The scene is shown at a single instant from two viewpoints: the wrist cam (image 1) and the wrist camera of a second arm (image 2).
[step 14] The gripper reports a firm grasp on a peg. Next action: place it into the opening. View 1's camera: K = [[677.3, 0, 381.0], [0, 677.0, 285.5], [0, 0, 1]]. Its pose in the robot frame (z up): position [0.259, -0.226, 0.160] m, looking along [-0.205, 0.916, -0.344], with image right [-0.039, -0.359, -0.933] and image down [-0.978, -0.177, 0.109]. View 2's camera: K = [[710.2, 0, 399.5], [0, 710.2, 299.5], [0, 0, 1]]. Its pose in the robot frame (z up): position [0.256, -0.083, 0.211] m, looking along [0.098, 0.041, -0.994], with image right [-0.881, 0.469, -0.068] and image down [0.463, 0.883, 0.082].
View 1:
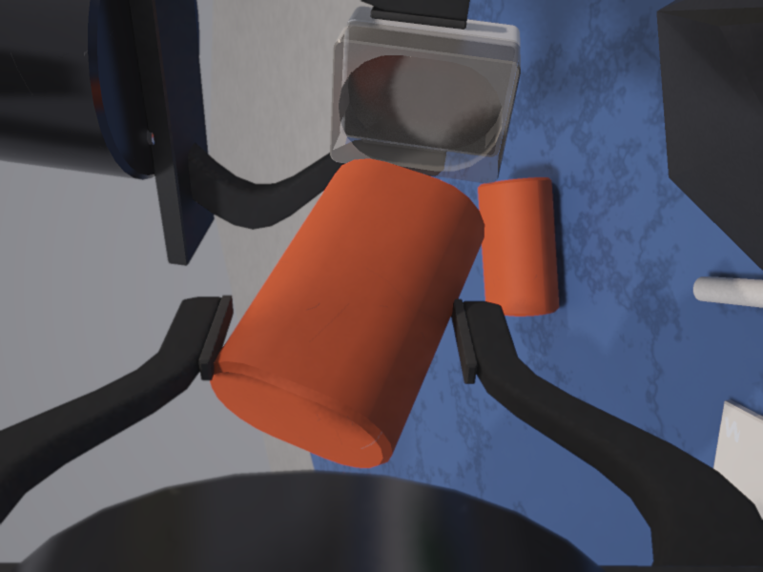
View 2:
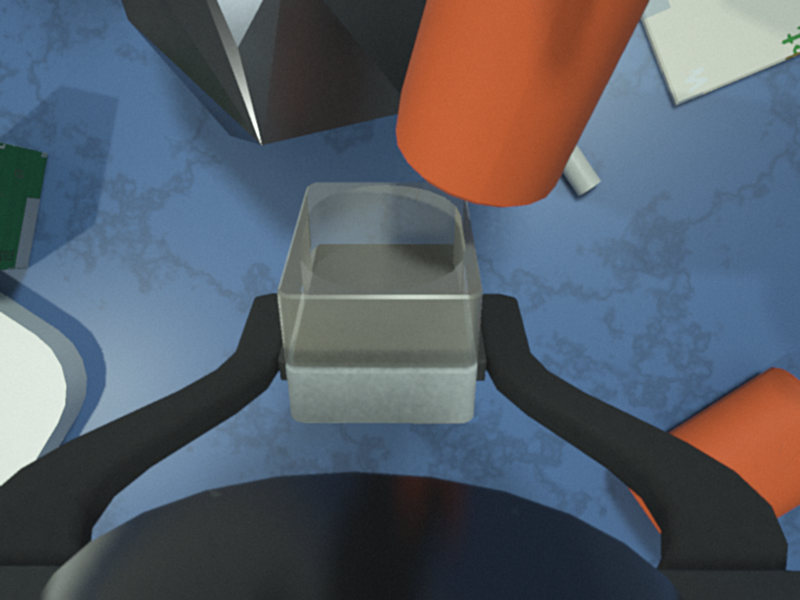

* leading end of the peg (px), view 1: [408, 207]
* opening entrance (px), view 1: [419, 116]
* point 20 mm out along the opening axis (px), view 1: [408, 160]
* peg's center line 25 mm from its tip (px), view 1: [361, 296]
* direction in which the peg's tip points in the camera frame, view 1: [0.38, -0.74, 0.56]
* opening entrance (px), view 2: [383, 230]
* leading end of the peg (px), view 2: [475, 137]
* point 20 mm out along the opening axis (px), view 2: [381, 105]
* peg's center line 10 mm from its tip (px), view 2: [498, 77]
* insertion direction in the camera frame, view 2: [0.00, 0.84, 0.54]
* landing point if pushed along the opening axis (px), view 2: [469, 228]
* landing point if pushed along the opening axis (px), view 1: [416, 173]
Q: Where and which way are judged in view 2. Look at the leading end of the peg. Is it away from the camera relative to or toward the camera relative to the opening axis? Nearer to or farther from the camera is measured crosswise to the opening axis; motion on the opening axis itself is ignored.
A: away
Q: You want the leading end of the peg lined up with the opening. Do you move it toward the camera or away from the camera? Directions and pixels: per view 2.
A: toward
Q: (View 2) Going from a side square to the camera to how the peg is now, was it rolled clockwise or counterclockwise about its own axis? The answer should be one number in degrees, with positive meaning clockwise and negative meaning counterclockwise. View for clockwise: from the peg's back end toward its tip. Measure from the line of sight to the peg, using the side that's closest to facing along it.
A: -11
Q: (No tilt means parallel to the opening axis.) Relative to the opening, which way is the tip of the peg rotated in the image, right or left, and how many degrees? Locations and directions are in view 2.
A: Left, 15 degrees
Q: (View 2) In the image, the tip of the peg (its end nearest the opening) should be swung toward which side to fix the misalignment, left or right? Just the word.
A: right
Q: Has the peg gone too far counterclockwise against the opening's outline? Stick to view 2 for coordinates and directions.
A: No
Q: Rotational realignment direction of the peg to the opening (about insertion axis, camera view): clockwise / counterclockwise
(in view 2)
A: counterclockwise
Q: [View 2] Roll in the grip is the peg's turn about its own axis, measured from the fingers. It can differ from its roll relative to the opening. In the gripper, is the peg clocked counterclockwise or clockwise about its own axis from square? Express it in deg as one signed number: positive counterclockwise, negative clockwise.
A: -1
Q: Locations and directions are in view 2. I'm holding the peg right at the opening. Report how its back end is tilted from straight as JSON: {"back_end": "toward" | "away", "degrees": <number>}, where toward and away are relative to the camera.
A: {"back_end": "toward", "degrees": 13}
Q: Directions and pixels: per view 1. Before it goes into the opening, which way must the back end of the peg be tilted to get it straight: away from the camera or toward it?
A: The back end must be tilted 16° toward the camera.
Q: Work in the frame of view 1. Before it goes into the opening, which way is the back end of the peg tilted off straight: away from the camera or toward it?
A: The back end is tilted 16° away from the camera.
